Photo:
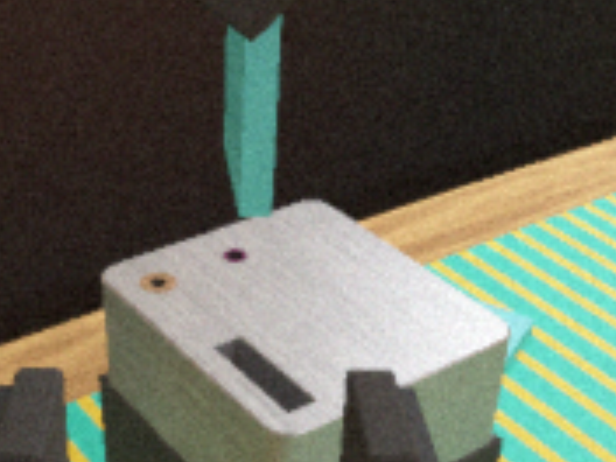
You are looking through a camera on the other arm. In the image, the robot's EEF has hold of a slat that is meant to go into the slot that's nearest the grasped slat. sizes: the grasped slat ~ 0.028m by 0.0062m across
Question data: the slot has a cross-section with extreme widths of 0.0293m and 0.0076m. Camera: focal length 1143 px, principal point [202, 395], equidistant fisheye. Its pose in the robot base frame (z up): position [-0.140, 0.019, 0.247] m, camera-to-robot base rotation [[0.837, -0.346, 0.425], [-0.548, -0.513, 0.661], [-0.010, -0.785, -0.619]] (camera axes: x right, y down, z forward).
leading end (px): [246, 181]
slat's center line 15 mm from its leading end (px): [248, 115]
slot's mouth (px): [262, 372]
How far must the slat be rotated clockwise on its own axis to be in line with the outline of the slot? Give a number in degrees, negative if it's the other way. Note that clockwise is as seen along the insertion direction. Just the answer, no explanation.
-28
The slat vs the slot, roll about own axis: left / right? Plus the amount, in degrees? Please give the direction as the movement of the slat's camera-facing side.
28 degrees left
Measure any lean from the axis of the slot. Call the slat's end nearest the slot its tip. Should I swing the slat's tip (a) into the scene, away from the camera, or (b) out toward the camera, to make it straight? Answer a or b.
b
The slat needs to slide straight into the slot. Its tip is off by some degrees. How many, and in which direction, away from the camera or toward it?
3 degrees, away from the camera.
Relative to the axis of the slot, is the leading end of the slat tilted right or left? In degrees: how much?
1 degree left
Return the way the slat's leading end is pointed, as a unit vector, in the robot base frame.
[0.01, 0.06, -1.00]
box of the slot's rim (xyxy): [212, 335, 315, 412]
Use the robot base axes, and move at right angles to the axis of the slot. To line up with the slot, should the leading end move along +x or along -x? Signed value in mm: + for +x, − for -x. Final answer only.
3
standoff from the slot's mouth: 47 mm
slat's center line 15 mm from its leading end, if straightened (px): [247, 113]
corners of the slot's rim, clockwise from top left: [212, 346], [239, 335], [315, 400], [288, 412]
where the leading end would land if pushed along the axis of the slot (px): [244, 368]
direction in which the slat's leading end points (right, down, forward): [-0.01, 0.75, 0.66]
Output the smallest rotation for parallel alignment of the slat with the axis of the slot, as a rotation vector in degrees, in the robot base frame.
[-3, 1, 0]
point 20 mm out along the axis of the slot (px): [264, 298]
